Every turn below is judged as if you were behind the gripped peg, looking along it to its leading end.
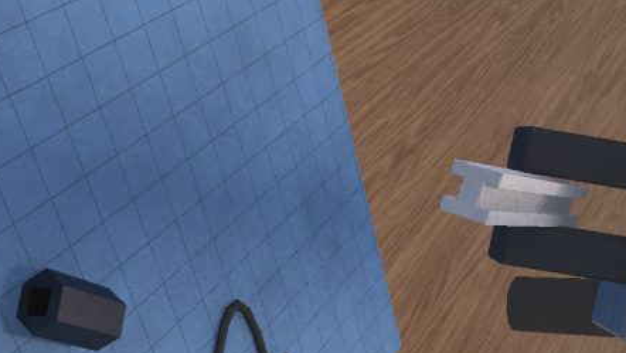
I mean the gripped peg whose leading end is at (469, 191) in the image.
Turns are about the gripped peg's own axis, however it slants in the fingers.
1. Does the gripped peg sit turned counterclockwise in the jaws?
Yes
